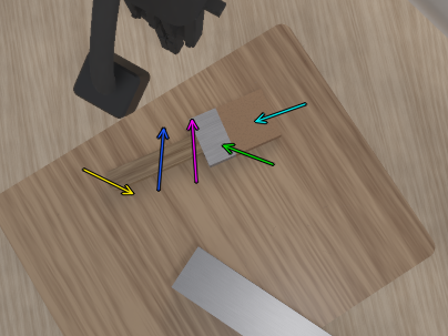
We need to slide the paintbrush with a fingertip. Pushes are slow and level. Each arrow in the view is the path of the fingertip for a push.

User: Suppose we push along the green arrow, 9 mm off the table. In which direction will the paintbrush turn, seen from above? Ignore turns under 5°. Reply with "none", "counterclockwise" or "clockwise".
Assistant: counterclockwise
